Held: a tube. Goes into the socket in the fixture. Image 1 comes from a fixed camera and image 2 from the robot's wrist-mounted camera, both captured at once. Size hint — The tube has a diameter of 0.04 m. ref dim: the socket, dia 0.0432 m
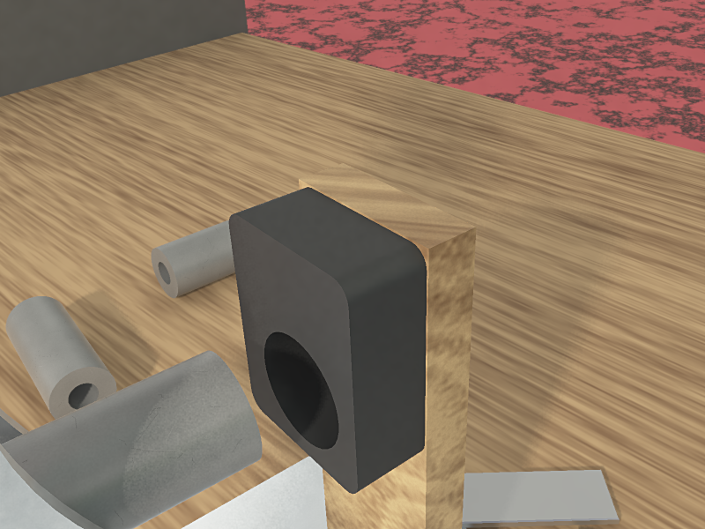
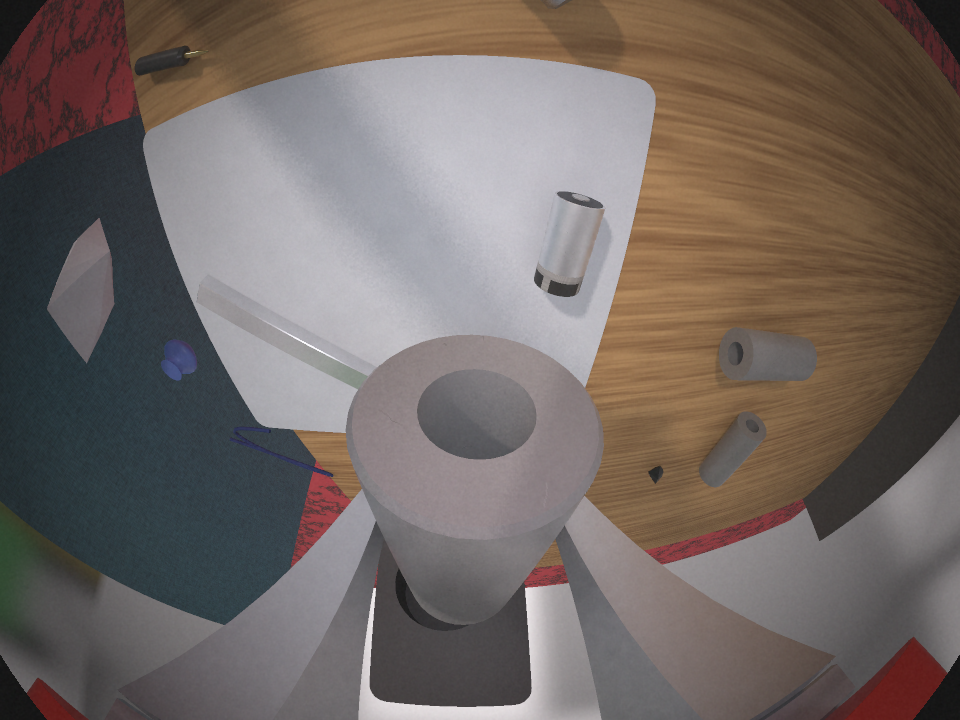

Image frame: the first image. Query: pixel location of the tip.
[231, 405]
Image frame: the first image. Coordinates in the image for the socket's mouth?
[299, 390]
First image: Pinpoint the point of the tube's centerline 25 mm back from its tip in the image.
[161, 440]
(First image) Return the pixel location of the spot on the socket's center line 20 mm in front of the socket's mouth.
[249, 417]
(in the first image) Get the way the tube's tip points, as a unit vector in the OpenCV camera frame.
[0.81, -0.36, 0.46]
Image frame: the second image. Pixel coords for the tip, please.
[462, 575]
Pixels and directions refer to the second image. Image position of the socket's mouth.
[444, 584]
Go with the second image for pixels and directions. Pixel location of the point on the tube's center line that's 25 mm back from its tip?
[463, 556]
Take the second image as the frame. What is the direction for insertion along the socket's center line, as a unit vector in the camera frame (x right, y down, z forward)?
[-0.01, 0.74, 0.68]
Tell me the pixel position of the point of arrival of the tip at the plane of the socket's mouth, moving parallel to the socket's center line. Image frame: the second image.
[463, 585]
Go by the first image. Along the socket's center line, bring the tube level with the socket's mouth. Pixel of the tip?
[285, 378]
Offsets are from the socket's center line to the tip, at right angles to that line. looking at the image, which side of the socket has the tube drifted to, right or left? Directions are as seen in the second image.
right
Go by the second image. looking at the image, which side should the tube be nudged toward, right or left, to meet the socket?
left
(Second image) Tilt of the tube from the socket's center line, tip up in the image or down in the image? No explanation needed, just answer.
down
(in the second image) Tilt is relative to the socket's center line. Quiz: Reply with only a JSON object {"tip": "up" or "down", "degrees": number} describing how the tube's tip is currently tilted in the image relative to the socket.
{"tip": "down", "degrees": 2}
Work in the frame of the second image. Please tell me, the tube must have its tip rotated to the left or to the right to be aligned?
To the right.
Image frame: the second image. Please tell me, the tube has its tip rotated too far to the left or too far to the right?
Too far to the left.
